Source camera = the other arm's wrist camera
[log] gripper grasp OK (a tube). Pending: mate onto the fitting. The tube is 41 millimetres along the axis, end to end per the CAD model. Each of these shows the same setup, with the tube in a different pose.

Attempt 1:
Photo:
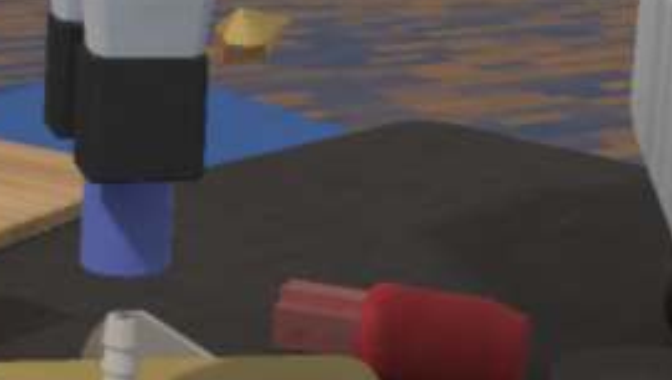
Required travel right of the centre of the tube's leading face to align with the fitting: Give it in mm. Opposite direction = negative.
0.0

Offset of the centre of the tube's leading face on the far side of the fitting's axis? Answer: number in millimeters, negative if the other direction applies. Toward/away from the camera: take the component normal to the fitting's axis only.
0.0

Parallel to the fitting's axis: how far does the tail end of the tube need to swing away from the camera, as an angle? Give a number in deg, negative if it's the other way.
0

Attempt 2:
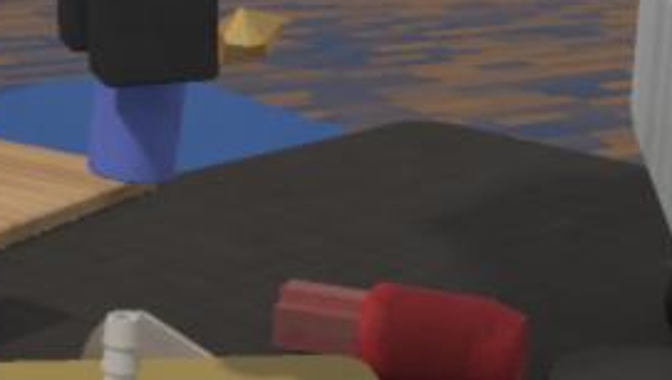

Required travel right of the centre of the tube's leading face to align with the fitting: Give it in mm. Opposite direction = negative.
-0.2

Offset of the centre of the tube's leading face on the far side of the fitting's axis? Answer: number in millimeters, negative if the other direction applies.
2.5

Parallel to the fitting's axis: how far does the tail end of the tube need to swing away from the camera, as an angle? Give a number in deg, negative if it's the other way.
0

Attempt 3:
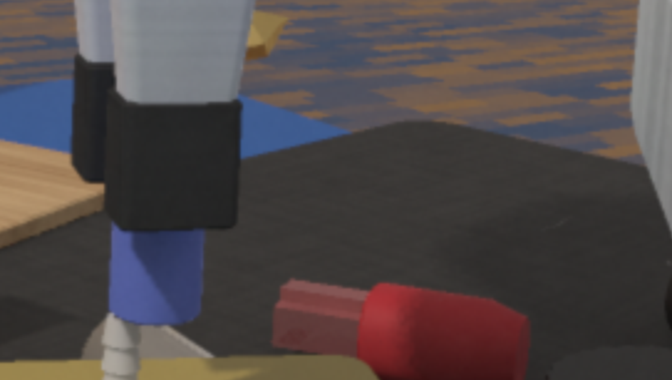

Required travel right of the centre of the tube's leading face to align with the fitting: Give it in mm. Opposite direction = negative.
-3.7

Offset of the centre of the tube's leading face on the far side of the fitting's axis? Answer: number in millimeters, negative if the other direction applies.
-4.1

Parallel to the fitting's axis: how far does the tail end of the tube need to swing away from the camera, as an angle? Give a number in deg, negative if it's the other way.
0

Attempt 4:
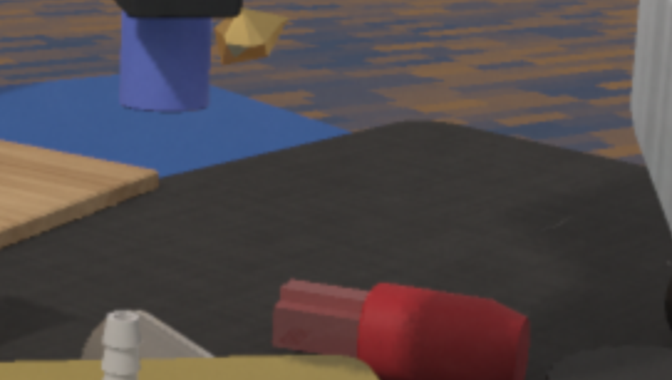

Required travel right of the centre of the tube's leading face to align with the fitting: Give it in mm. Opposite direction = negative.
-3.8

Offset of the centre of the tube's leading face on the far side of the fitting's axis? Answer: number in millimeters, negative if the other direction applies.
1.8

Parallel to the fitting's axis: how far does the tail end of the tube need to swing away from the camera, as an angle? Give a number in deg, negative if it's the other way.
-4

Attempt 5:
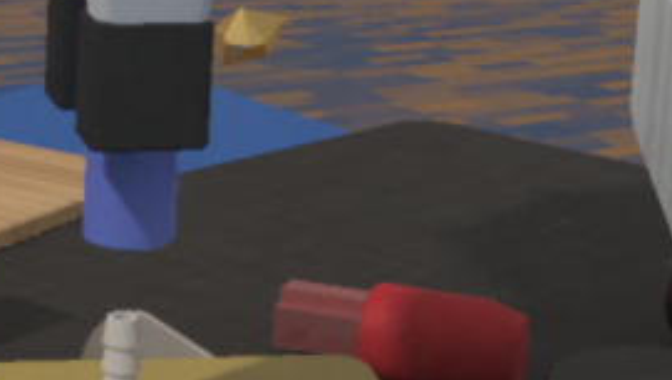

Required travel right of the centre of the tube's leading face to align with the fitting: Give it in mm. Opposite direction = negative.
-0.2

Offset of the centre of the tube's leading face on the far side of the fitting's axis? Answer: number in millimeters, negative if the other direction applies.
-4.3

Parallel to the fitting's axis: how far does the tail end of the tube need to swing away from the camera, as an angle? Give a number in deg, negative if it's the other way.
0

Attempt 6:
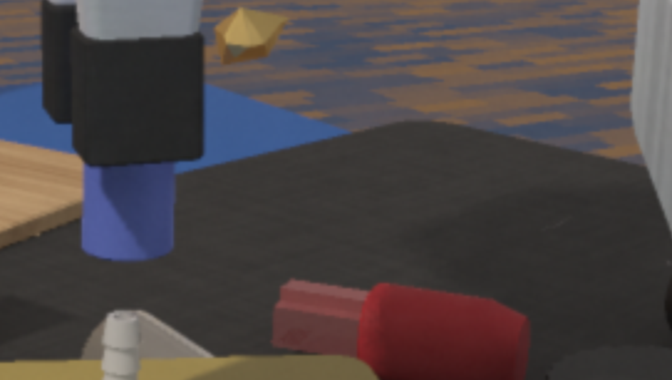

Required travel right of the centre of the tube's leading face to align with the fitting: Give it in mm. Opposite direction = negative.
-0.2

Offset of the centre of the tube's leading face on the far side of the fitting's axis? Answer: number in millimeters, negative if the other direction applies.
-2.1

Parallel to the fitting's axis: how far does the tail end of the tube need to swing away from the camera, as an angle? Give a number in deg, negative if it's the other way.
0

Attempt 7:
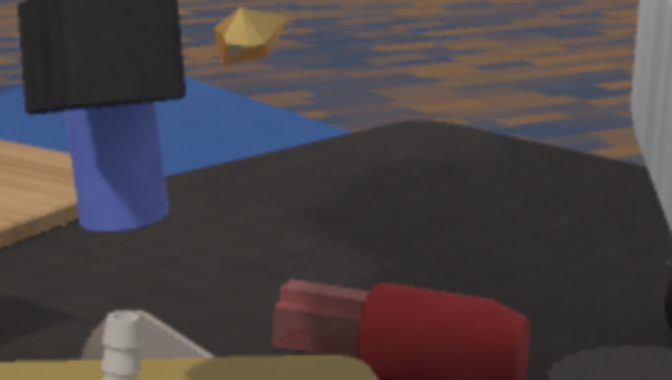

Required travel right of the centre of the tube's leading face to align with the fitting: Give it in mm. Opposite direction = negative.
0.3

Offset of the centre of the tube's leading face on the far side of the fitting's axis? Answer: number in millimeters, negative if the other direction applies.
1.1

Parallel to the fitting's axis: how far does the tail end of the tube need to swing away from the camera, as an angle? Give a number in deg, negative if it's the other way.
0

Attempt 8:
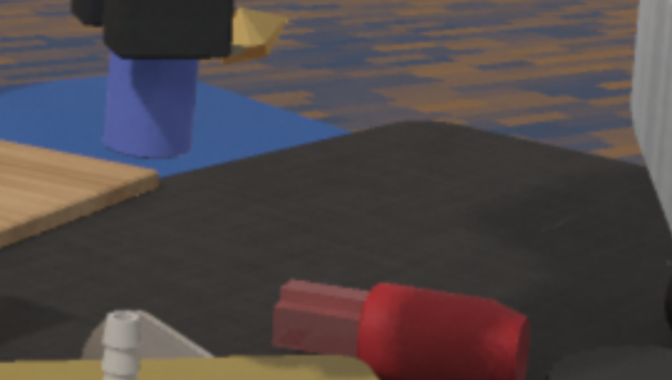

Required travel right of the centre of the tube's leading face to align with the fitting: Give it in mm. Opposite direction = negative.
-2.0

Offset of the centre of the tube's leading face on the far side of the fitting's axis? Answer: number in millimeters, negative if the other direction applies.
4.7

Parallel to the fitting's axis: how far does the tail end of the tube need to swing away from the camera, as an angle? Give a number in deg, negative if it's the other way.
2
